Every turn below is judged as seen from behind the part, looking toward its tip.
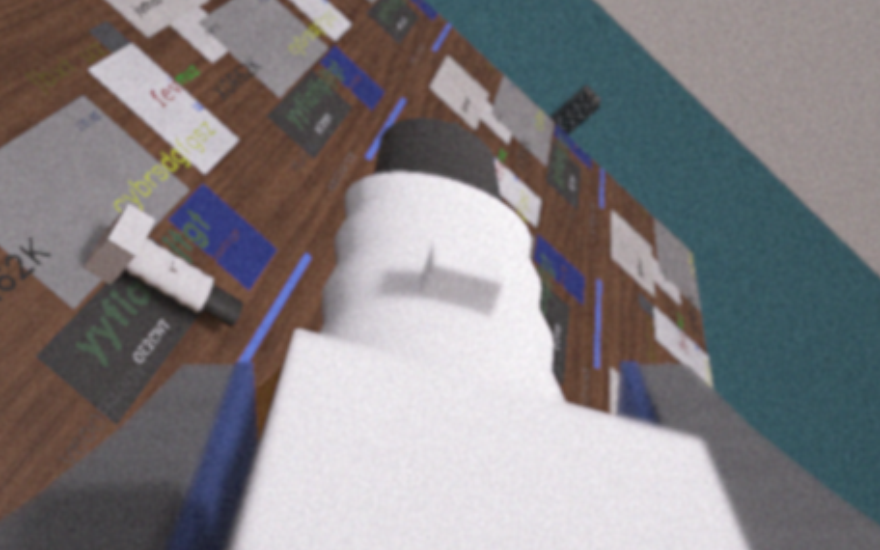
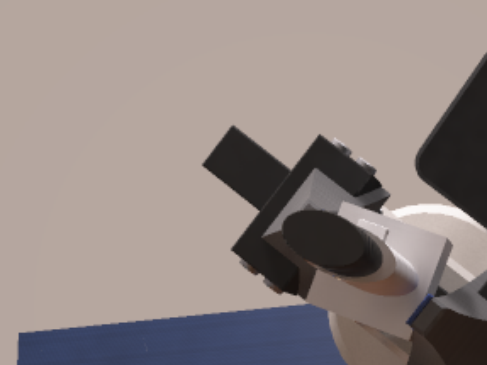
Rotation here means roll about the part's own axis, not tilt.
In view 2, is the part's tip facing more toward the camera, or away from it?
toward

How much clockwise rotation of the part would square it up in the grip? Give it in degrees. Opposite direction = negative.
-18

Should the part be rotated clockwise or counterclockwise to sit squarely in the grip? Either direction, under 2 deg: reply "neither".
counterclockwise
